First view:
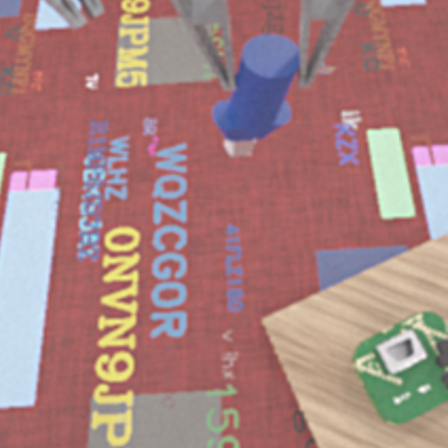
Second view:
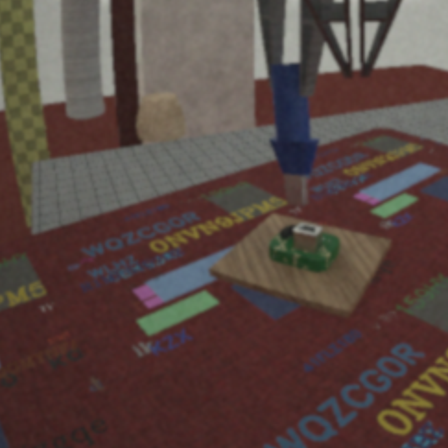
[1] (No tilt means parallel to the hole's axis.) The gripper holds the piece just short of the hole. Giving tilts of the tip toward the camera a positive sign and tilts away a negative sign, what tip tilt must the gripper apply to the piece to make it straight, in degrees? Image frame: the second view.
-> -11°
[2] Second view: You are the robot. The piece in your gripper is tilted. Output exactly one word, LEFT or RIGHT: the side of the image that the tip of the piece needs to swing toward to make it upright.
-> LEFT
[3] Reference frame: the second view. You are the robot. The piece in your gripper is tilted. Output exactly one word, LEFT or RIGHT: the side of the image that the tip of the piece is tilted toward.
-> RIGHT
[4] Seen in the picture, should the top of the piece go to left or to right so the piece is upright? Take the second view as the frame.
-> right
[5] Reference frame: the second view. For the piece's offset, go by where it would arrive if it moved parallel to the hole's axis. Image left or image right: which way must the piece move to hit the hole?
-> Image right
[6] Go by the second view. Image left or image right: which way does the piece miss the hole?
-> Image left
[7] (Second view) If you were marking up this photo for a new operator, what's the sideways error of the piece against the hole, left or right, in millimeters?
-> Left, 4.6 mm
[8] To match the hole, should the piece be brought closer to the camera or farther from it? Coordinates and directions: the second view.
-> Farther
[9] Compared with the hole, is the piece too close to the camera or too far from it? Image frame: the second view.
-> Too close
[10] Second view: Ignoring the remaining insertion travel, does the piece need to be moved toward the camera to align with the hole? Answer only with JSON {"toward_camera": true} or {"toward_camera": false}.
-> {"toward_camera": false}
